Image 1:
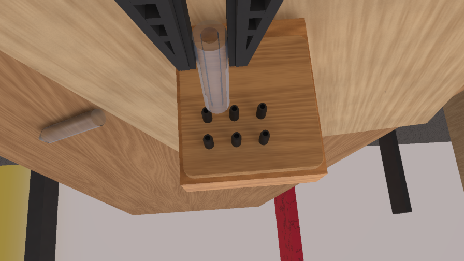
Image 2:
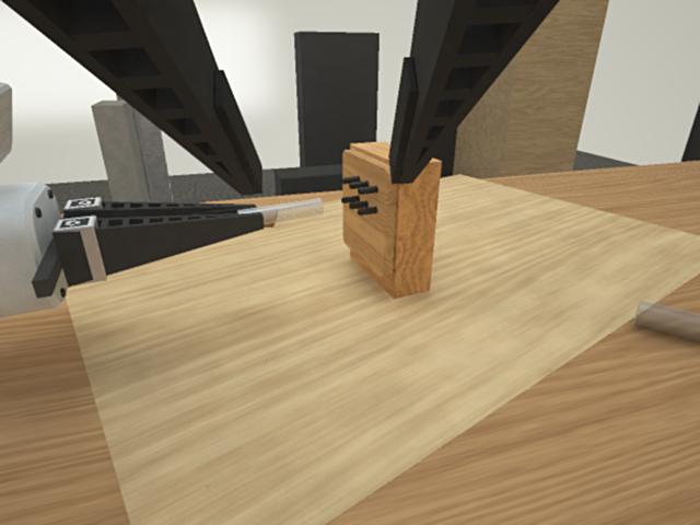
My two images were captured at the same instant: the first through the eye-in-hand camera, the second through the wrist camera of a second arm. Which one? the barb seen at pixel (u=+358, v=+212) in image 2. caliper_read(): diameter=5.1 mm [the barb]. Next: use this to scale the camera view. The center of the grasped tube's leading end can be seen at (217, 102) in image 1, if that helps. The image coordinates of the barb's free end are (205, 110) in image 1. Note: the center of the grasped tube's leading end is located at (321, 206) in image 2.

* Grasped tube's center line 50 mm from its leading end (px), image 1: (210, 40)
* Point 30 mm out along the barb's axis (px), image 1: (200, 87)
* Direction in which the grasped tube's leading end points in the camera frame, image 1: [0.01, 0.31, 0.95]
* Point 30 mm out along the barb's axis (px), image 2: (315, 218)
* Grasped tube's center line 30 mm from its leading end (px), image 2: (275, 213)
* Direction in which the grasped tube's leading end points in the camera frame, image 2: [0.92, -0.19, 0.35]
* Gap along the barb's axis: 23.9 mm
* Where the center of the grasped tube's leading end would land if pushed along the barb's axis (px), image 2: (354, 202)
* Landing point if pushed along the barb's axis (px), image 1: (219, 119)

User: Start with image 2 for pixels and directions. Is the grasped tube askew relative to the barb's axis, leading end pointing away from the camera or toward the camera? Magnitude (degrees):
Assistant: Toward, 1°

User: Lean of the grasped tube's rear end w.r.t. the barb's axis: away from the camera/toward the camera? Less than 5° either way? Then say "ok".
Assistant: ok

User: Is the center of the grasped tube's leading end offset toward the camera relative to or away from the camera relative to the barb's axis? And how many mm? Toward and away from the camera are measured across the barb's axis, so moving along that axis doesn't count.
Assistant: Away, 4.3 mm

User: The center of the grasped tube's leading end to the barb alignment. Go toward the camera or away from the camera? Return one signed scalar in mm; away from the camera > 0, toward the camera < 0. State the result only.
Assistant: -4.3

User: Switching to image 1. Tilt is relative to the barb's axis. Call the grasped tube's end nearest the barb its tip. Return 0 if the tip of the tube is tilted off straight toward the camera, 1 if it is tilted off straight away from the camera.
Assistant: 0

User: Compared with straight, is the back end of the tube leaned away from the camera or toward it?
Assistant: Away from the camera
